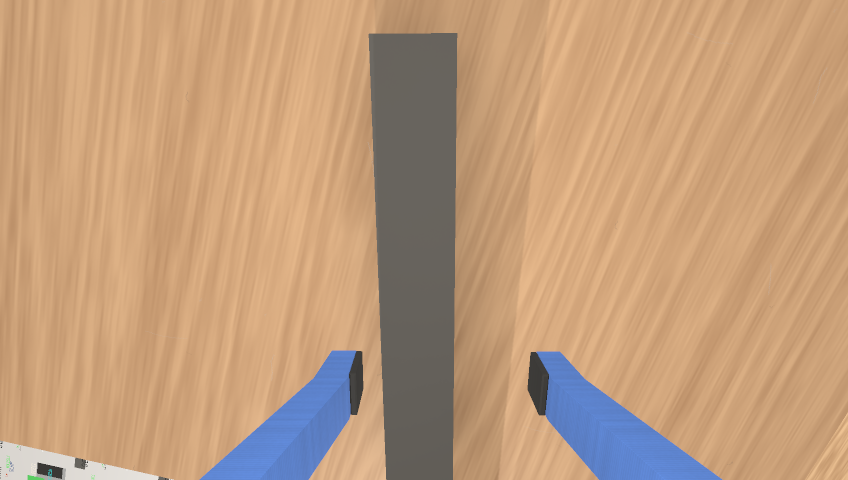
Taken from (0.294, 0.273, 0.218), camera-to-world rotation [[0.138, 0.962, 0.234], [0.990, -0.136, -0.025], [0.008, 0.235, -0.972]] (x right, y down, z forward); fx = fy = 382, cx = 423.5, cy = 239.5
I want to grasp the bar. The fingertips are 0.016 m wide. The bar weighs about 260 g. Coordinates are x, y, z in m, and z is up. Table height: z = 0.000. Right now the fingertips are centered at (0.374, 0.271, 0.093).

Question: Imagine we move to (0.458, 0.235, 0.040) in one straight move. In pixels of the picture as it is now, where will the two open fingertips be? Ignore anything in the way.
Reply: (338, 458) and (448, 458)

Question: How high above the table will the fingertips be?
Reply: 0.040 m

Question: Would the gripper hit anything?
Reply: No.
